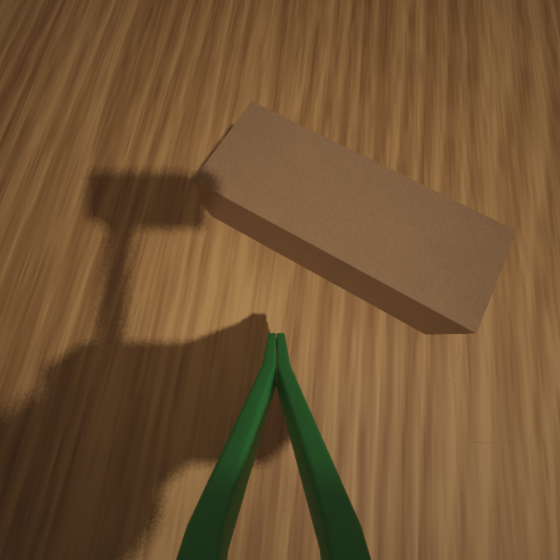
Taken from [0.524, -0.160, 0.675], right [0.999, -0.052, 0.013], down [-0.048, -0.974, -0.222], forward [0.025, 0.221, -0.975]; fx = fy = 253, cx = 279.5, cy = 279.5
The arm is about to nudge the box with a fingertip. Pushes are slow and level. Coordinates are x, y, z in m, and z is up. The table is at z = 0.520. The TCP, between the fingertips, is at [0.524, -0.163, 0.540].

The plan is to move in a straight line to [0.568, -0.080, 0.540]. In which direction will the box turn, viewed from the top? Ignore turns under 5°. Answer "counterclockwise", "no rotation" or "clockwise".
clockwise

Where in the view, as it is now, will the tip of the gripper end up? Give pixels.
[343, 196]
